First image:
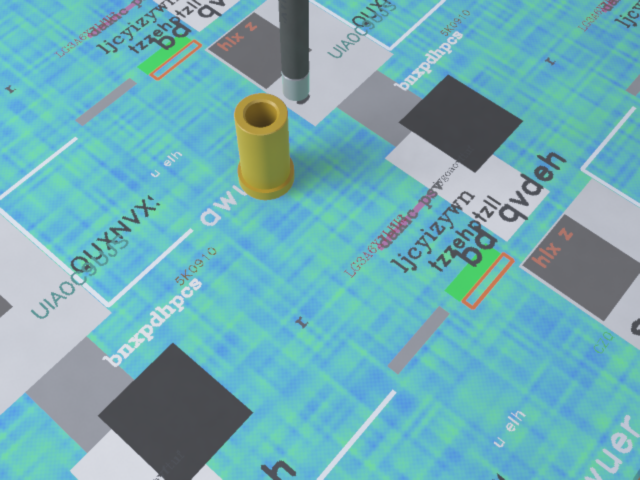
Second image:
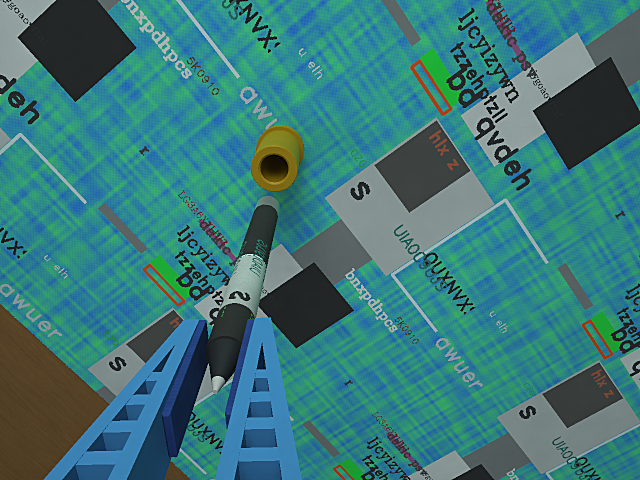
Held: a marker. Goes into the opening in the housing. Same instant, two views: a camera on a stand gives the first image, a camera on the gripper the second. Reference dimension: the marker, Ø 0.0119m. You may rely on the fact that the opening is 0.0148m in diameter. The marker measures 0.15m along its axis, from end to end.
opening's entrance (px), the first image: x=261, y=113
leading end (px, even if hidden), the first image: x=296, y=92
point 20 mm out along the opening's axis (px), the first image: x=258, y=84
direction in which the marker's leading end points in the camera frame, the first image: [-0.01, 0.50, 0.87]
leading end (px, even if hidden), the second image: x=268, y=206
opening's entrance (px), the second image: x=274, y=169
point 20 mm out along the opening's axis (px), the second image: x=271, y=179
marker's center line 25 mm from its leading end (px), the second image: x=263, y=223
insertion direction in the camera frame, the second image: [0.01, -0.36, 0.93]
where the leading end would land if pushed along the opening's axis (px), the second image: x=270, y=198
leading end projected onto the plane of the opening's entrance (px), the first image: x=296, y=111
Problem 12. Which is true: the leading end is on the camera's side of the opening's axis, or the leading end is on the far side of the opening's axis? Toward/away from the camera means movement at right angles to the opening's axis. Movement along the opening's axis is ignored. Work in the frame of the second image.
far side
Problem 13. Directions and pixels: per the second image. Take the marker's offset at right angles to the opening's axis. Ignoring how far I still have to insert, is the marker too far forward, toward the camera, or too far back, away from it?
It's too far back.
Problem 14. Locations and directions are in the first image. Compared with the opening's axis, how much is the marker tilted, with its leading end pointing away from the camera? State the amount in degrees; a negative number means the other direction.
0
